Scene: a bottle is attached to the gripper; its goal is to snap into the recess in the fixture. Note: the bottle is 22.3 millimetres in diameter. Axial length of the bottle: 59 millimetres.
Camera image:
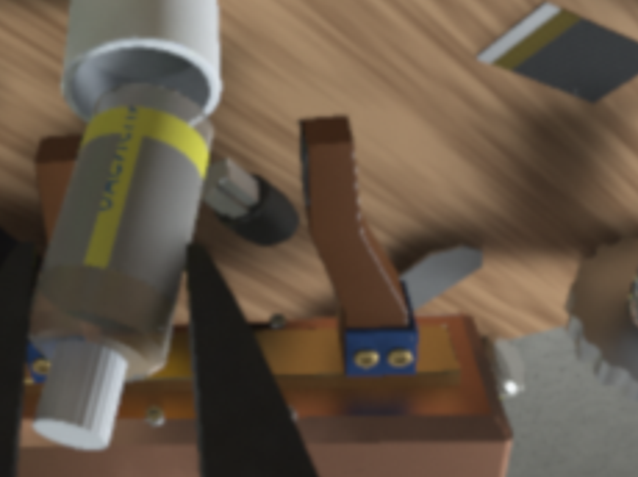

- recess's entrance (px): [140, 92]
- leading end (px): [154, 115]
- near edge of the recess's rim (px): [141, 46]
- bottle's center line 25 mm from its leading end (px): [123, 230]
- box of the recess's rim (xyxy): [70, 46, 210, 133]
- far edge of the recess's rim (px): [139, 133]
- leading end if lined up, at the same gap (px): [139, 107]
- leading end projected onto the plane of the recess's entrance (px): [154, 100]

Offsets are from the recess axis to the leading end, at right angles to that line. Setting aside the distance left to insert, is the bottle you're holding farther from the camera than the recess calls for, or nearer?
Farther

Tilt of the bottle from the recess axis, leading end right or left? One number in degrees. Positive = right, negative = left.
11

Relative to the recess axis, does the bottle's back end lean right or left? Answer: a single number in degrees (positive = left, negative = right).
11

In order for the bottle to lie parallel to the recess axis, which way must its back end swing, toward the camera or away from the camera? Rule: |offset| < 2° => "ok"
ok

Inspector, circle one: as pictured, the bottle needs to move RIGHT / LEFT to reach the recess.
Left
